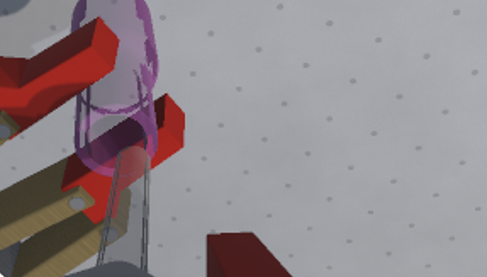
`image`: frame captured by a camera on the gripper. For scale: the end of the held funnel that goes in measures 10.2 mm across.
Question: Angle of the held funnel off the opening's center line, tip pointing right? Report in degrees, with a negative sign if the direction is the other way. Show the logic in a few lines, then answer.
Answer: Tip at (133, 160)
30 mm back along its center line: (125, 234)
If it were straight, that would be at (139, 236)
The difference has a component of 13.9 px left
At about 4.82 px/mm, that's 13.9 / 4.82 = 2.9 mm
Its back end leans asin(2.9 / 30) = 6° that way, so its tip points right
So: 6

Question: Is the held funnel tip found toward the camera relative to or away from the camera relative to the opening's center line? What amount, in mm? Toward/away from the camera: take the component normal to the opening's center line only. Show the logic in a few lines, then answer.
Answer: Tip at (133, 160), opening at (116, 142)
Gap along the axis ≈ 10.3 mm
Pushed straight in, it lands at (131, 139)
Its miss has a component of 2.2 px toward the camera
Scale that way ≈ 3.4 px/mm
Offset = 2.2 / 3.4 = 0.6 mm
So: 0.6 mm toward

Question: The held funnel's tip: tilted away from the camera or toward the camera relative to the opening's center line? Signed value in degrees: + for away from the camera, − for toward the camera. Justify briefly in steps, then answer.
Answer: If it were straight, the held funnel would be seen about 32° from end-on
It's seen about 31° from end-on
Its back end leans 32 - 31 = 1° toward the camera, so its tip points away from the camera
So: 1

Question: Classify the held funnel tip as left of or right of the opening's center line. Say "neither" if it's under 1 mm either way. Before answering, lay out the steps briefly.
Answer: Tip at (133, 160), opening at (116, 142)
Gap along the axis ≈ 10.3 mm
Pushed straight in, it lands at (131, 139)
Its miss has a component of 15.8 px right
Scale that way ≈ 3.93 px/mm
Offset = 15.8 / 3.93 = 4.0 mm
So: Right
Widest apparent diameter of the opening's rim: 62 px
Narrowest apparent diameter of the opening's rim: 53 px
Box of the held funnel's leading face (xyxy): [116, 145, 150, 174]
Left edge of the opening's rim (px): (85, 144)
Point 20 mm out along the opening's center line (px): (117, 185)
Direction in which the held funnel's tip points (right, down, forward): [0.09, -0.49, 0.87]
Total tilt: 6°
